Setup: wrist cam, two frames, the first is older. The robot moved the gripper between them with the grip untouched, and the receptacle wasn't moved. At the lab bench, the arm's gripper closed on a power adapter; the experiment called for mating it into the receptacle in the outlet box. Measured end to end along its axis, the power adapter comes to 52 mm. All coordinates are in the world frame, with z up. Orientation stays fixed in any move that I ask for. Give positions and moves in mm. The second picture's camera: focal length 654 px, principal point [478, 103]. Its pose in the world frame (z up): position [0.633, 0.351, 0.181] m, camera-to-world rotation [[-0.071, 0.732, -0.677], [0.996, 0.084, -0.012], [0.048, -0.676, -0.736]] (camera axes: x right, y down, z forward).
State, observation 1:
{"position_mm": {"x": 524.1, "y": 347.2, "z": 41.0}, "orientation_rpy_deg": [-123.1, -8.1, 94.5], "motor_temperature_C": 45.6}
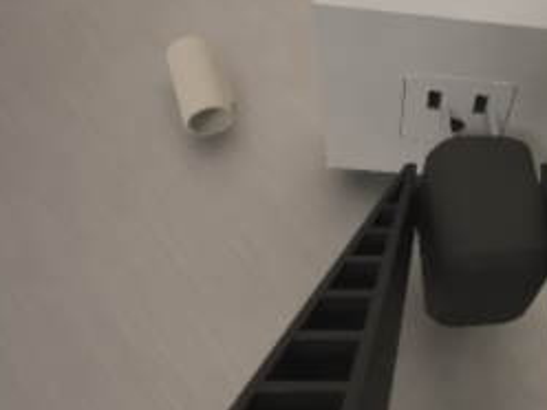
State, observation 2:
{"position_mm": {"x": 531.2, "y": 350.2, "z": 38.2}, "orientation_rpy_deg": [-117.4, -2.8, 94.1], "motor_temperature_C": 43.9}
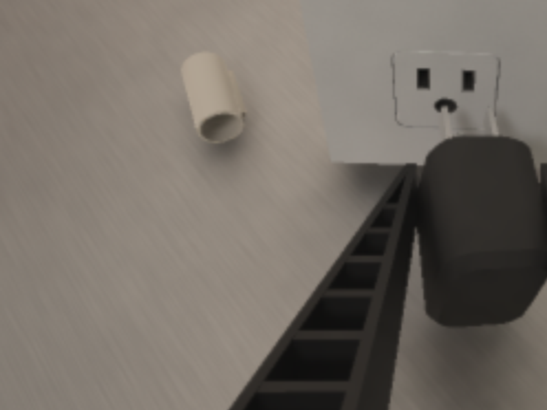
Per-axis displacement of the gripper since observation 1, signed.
{"x": 7.1, "y": 3.0, "z": -2.8}
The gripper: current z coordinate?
38.2 mm
